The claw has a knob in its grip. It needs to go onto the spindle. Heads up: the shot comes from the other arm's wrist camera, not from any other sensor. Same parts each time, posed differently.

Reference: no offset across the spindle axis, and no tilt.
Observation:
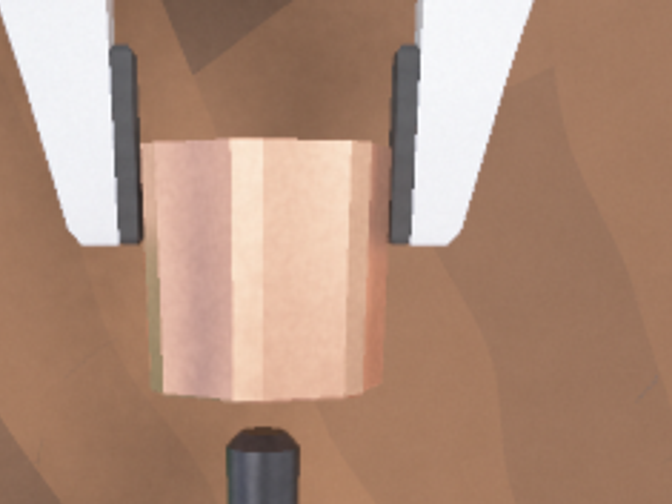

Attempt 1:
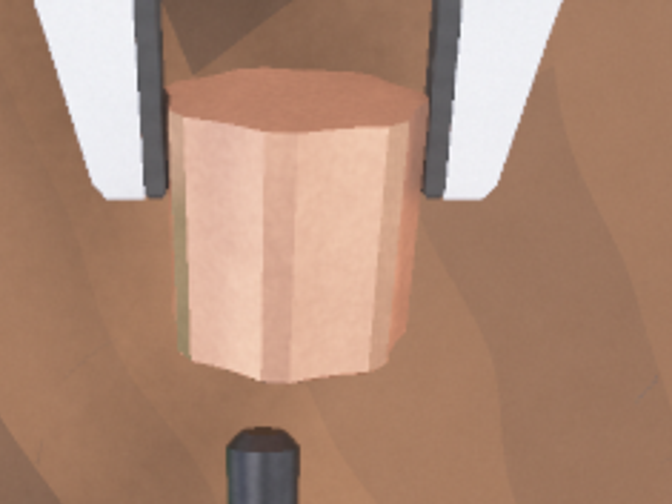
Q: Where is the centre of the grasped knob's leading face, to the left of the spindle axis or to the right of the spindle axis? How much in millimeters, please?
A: 2.5 mm right
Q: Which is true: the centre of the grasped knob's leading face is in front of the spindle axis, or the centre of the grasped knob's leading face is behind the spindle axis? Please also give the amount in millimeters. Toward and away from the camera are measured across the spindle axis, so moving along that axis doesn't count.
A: 2.9 mm behind
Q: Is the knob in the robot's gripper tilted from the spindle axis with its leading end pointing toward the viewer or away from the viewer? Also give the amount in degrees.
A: 17.4° away
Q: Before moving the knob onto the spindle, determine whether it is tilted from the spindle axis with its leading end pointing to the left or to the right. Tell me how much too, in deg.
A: 1.1° left
